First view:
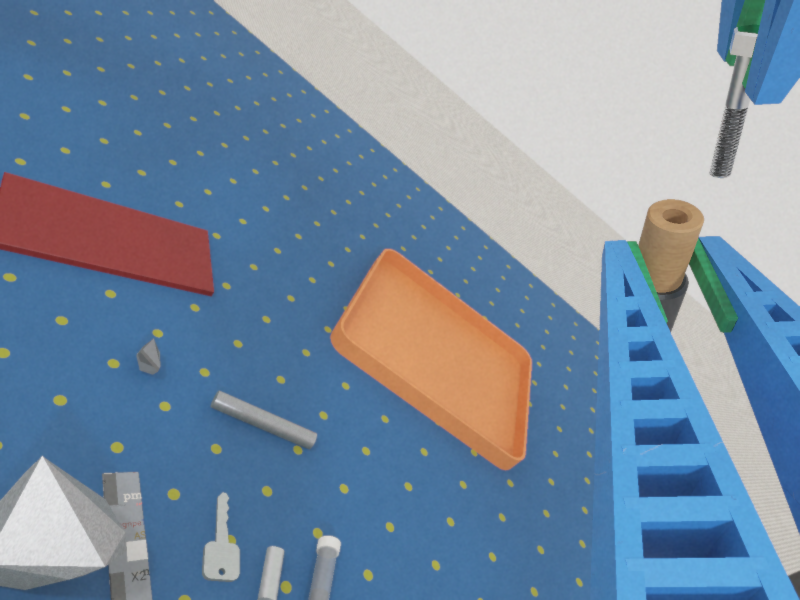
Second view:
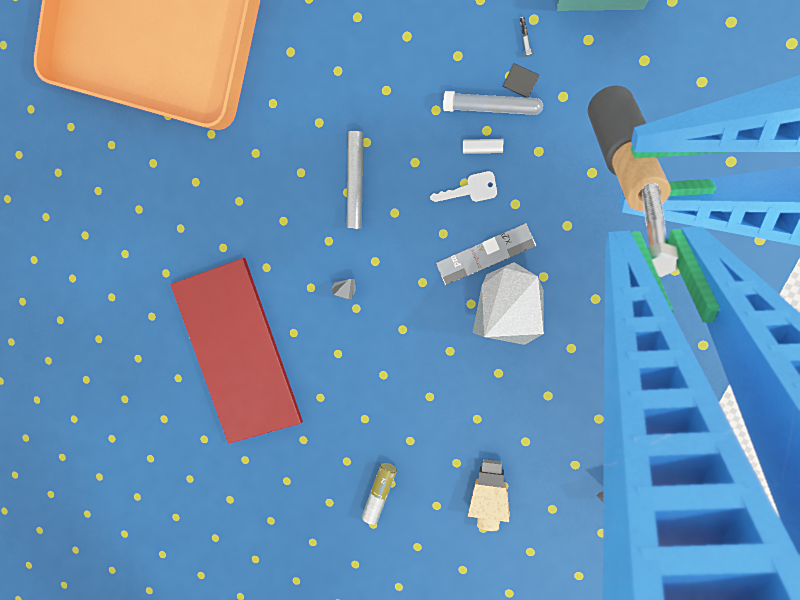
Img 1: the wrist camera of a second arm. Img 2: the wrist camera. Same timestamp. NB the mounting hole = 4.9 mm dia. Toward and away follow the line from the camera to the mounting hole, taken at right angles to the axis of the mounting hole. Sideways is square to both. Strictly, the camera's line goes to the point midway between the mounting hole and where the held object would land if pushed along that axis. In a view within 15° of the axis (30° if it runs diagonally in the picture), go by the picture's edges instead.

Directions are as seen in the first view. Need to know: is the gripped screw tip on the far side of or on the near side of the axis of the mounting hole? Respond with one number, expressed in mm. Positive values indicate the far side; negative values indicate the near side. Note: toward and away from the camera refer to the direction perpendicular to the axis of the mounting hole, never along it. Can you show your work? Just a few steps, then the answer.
The first view: tip at [719, 174], mounting hole at [676, 214]
The second view: tip at [650, 188], mounting hole at [648, 195]
Let g be the gap along the axis, d the offset away from the first view's camera, and s the offset to the right in the first view
s ≈ 5.3 mm
In the first view it looks 9.2 mm out along the axis: 0.81 g + 0.59 d - 0.01 s = 9.2
In the second view it looks -1.3 mm out along the axis: 0.65 g - 0.62 d - 0.43 s = -1.3
Solving: g = 7.1 mm, d = 5.9 mm
Answer: 5.9
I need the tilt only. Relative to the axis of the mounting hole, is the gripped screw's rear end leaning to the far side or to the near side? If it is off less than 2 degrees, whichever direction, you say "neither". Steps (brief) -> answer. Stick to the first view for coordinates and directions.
If it were straight, the gripped screw would be seen about 58° from end-on
It's seen about 65° from end-on
Its rear end leans 65 - 58 = 7° to the far side, so its tip points to the near side
Answer: far side
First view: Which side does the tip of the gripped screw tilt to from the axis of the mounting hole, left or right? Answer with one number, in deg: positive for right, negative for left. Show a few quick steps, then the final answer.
Tip at [719, 174]
20 mm back along its center line: [745, 69]
If it were straight, that would be at [755, 76]
The difference has a component of 11.5 px left
At about 6.36 px/mm, that's 11.5 / 6.36 = 1.8 mm
Its rear end leans asin(1.8 / 20) = 5° that way, so its tip points right
Answer: 5
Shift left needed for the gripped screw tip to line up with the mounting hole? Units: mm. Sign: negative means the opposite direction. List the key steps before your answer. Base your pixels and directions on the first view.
Tip at [719, 174], mounting hole at [676, 214]
Gap along the axis ≈ 7.2 mm
Pushed straight in, it lands at [709, 203]
Its miss has a component of 28.1 px right
Scale that way ≈ 5.35 px/mm
Offset = 28.1 / 5.35 = 5.3 mm
Answer: 5.3
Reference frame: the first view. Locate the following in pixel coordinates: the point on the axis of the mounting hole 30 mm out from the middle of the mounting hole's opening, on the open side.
[721, 70]
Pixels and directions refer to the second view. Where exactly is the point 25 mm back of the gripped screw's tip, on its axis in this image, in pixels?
[660, 260]
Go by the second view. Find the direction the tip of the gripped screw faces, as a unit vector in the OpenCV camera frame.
[0.19, -0.73, 0.66]
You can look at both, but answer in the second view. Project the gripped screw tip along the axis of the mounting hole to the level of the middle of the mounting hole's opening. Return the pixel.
[642, 171]
